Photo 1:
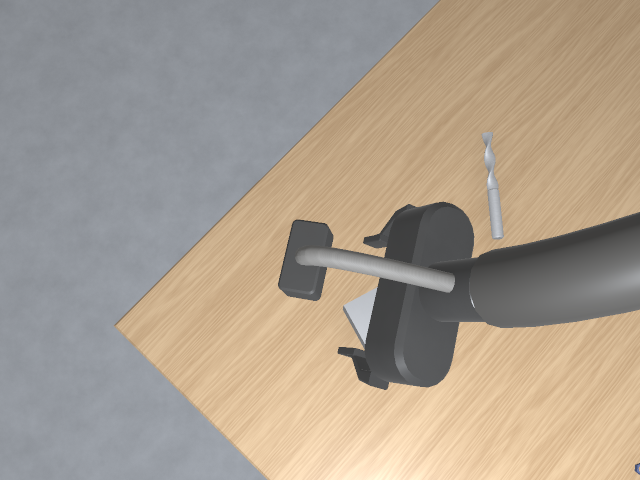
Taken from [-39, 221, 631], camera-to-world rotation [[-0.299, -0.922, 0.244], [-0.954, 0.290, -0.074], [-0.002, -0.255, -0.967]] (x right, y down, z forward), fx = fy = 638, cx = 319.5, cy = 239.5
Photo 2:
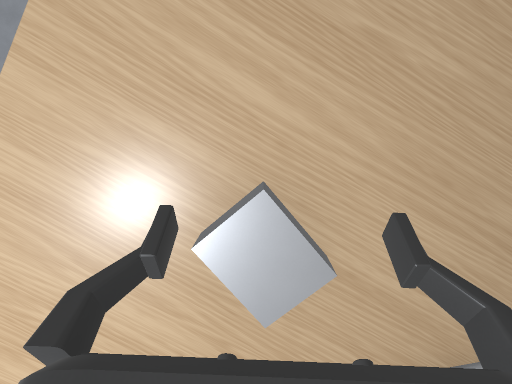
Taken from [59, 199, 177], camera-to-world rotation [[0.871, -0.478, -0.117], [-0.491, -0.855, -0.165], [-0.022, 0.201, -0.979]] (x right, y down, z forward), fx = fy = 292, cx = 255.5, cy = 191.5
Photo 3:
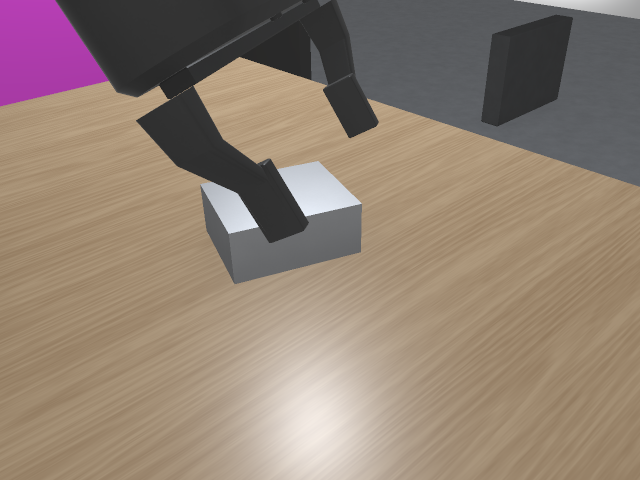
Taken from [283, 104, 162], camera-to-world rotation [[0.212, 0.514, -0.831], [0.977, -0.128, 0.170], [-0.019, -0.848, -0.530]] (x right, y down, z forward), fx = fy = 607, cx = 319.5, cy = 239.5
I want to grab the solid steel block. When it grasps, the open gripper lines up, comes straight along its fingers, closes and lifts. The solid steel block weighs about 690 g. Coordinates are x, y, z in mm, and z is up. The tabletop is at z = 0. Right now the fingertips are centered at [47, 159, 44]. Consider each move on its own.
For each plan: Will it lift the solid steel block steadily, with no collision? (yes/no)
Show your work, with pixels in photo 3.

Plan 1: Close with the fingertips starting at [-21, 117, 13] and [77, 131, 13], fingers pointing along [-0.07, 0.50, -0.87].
Open fingertips: [231, 182] and [285, 279]
Their height above the table: 13 mm
Way in: clear.
The fingers overlap it by 20 mm from their tips.
Width at the pads: 52 mm
Once gripped, the pads press on it head-on.
Weight: about 690 g
Center of mass: [279, 217]
The pads can hold that.
Answer: yes

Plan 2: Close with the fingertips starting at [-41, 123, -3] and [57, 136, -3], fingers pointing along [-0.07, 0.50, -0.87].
Open fingertips: [240, 189] and [291, 280]
Their height above the table: -3 mm
Way in: a finger hits the table at [221, 187].
Answer: no

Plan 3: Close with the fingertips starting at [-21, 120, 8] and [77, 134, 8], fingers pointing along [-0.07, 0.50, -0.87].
Open fingertips: [238, 189] and [293, 288]
Their height above the table: 8 mm
Way in: clear.
The fingers overlap it by 26 mm from their tips.
Width at the pads: 52 mm
Once gripped, the pads press on it head-on.
Weight: about 690 g
Center of mass: [279, 217]
The pads can hold that.
Answer: yes

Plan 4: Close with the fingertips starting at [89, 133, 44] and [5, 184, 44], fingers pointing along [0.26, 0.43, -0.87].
Open fingertips: [292, 229] and [362, 132]
Their height above the table: 44 mm
Way in: clear.
Between the pads: nothing. They close 16 mm short of it.
Answer: no

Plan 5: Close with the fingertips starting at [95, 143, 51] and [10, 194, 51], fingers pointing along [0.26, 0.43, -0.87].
Open fingertips: [320, 218] and [384, 123]
Their height above the table: 51 mm
Way in: clear.
Between the pads: nothing. They close 41 mm to the side of it.
Answer: no

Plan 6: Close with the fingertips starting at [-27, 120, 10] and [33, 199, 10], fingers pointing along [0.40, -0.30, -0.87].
Open fingertips: [236, 180] and [405, 214]
Their height above the table: 10 mm
Way in: clear.
The fingers overlap it by 18 mm from their tips.
They meet a corner or a slope.
That's too steep for friction to hold.
Answer: no

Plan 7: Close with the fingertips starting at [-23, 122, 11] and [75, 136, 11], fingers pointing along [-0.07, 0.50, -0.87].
Open fingertips: [240, 182] and [296, 279]
Their height above the table: 11 mm
Way in: clear.
The fingers overlap it by 22 mm from their tips.
Width at the pads: 51 mm
Once gripped, the pads press on it head-on.
Weight: about 690 g
Center of mass: [279, 217]
The pads can hold that.
Answer: yes

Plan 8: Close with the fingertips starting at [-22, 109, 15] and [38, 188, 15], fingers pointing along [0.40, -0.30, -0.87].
Open fingertips: [216, 178] and [387, 213]
Their height above the table: 15 mm
Way in: clear.
The fingers overlap it by 17 mm from their tips.
They meet a corner or a slope.
That's too steep for friction to hold.
Answer: no
